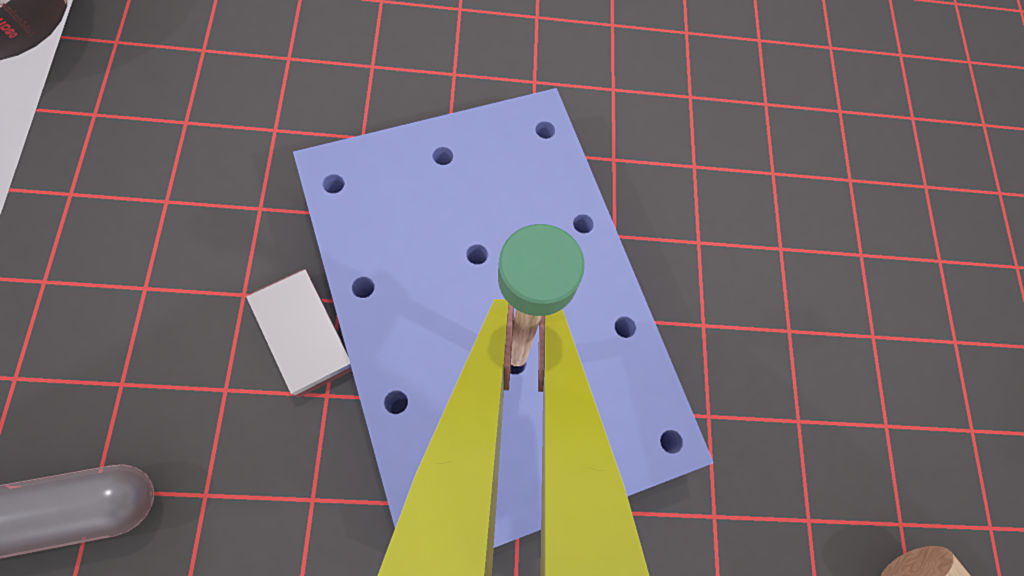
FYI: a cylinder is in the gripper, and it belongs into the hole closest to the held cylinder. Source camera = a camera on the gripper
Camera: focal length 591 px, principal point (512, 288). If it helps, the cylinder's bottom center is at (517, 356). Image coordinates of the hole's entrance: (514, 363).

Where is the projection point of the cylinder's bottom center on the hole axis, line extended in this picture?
(518, 356)
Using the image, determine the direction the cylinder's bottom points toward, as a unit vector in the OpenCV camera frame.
[-0.05, 0.33, 0.94]
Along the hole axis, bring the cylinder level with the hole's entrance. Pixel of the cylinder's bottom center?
(513, 363)
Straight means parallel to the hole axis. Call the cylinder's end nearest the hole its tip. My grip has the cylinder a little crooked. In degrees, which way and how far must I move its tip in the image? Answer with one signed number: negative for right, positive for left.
2°
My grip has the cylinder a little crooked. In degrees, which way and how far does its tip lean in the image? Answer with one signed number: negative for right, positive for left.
-2°
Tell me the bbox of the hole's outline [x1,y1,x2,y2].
[503, 352, 526, 374]
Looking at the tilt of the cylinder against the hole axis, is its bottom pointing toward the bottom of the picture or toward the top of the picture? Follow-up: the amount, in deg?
2 degrees down
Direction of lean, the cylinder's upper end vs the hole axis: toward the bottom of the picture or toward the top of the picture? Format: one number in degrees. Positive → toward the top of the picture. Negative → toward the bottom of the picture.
+2
